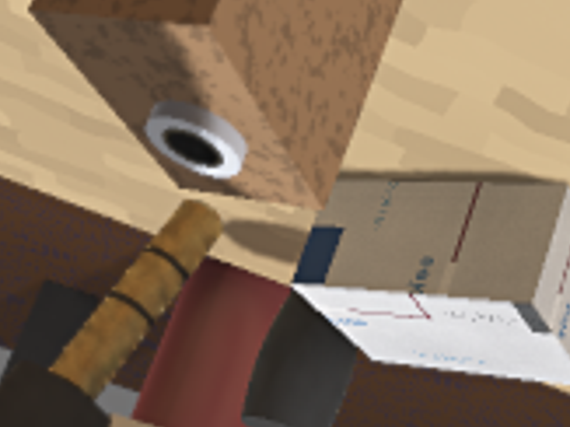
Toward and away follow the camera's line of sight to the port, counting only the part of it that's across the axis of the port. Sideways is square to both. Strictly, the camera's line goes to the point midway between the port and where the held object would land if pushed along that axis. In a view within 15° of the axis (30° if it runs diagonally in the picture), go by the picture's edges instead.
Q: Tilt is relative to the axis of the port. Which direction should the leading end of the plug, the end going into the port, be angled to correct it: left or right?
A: left
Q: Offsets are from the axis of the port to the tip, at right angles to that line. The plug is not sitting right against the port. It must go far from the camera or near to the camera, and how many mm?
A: Far from the camera, by 3 mm.
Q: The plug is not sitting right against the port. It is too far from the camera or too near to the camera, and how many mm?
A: Too near to the camera, by 3 mm.
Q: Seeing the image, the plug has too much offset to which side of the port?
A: The right
